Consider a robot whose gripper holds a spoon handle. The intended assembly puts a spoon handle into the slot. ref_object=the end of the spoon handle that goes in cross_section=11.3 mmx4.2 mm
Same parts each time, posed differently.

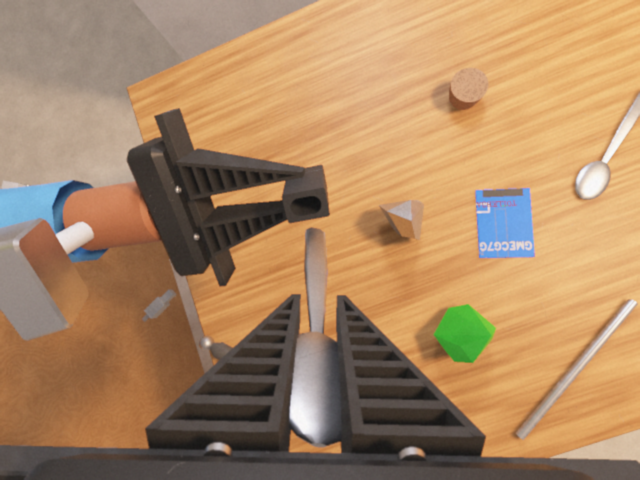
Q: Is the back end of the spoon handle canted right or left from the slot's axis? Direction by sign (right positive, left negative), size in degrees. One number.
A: 0
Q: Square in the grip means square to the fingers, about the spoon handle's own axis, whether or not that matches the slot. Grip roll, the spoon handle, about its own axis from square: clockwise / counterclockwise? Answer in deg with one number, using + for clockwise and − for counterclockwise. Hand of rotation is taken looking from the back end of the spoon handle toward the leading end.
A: 13
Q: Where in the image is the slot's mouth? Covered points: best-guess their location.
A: (306, 206)
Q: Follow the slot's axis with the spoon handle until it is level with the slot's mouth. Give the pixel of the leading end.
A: (315, 221)
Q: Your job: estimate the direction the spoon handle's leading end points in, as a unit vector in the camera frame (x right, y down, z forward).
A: [-0.02, -0.47, 0.88]

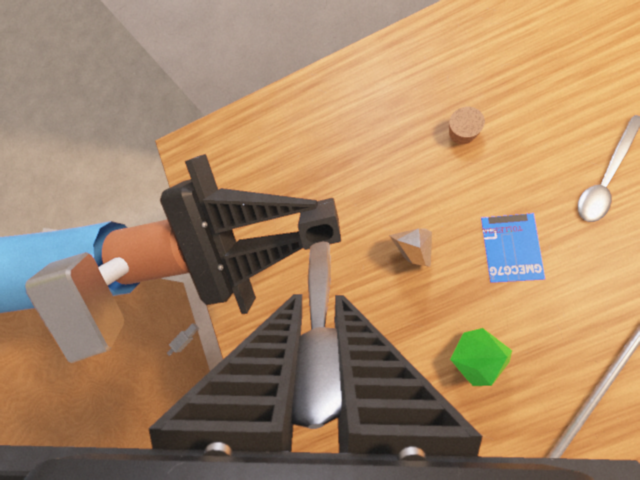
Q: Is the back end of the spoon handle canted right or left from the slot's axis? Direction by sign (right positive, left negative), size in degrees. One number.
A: 0
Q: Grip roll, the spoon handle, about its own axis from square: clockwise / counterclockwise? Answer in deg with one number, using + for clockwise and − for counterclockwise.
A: -15
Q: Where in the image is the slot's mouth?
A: (319, 233)
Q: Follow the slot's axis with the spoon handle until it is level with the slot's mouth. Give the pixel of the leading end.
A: (320, 230)
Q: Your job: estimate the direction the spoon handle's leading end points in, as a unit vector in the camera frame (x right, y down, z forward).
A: [0.01, -0.35, 0.94]
